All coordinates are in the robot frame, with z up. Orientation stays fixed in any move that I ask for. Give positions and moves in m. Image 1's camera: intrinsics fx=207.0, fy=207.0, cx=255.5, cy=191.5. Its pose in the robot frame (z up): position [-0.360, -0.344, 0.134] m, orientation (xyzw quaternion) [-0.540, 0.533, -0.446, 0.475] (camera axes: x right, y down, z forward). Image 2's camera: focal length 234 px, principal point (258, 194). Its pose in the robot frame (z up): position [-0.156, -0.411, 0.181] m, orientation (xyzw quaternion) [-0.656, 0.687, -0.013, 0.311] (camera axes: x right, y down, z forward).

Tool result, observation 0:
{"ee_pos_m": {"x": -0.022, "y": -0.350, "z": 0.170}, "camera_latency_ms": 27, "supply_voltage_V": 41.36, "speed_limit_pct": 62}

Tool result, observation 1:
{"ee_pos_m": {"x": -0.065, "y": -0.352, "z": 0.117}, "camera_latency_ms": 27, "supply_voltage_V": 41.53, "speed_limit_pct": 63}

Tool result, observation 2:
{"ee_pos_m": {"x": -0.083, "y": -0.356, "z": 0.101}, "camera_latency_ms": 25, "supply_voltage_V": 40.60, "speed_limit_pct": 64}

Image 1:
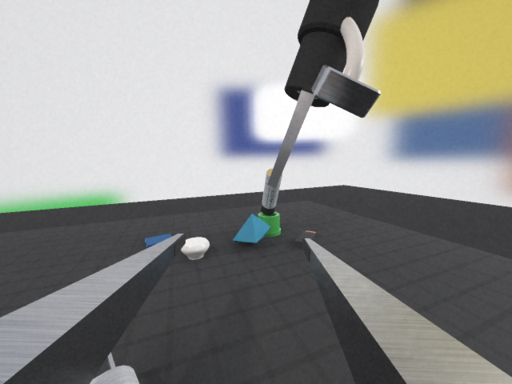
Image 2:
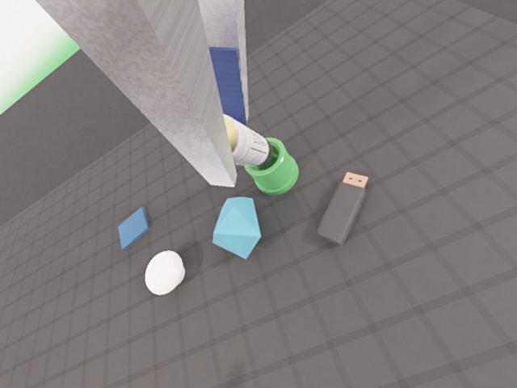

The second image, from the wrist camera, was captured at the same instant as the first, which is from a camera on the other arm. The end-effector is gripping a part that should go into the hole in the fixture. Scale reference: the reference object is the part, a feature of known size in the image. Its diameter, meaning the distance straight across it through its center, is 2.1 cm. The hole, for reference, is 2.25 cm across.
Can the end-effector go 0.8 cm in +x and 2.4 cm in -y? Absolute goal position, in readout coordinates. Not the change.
{"x": -0.075, "y": -0.380, "z": 0.101}
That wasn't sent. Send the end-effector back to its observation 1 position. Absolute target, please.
{"x": -0.065, "y": -0.352, "z": 0.117}
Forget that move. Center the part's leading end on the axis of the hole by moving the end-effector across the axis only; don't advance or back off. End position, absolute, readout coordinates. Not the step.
{"x": -0.083, "y": -0.357, "z": 0.101}
